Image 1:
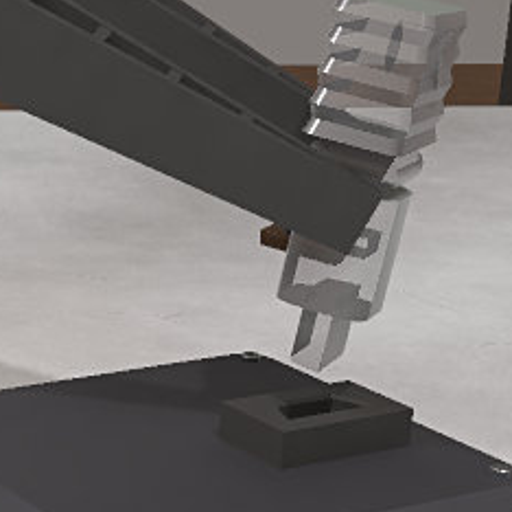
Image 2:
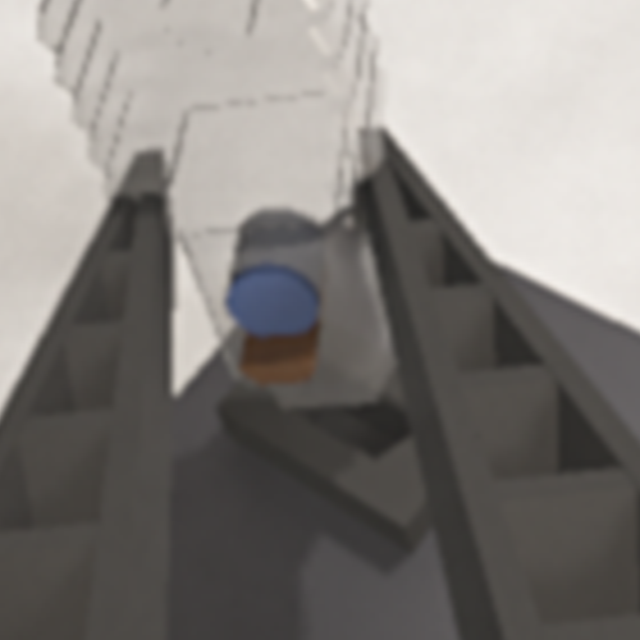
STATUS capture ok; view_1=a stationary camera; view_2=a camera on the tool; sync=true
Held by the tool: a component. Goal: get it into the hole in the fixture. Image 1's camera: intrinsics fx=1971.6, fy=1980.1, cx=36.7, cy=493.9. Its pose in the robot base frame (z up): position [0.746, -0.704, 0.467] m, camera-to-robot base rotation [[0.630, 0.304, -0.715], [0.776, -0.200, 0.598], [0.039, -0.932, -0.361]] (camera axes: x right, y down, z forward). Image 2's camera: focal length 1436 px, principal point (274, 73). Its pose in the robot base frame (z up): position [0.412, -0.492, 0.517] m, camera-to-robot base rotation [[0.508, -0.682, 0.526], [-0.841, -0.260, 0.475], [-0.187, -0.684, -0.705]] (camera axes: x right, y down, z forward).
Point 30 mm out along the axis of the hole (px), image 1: (331, 259)
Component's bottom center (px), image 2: (330, 386)
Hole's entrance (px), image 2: (349, 408)
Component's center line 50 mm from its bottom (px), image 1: (376, 114)

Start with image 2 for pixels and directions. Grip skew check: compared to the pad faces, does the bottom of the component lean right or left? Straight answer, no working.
Right
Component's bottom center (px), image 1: (314, 359)
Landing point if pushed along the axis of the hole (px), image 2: (340, 420)
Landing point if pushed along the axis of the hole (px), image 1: (310, 401)
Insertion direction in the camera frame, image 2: [0.19, 0.68, 0.71]
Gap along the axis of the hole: 9 mm
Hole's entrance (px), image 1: (317, 405)

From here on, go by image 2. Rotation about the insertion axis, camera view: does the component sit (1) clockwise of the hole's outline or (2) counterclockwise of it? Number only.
2

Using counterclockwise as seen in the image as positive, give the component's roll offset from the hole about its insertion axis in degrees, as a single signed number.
34
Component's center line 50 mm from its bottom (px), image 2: (237, 105)
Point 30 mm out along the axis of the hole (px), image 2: (313, 284)

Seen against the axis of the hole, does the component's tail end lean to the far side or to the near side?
Far side

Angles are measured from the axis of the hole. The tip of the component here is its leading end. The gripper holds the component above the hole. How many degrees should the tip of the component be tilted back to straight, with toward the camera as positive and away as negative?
-9°

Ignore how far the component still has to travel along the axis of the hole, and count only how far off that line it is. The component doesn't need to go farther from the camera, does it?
Yes, it does.

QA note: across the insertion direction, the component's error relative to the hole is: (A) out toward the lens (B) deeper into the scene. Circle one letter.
A
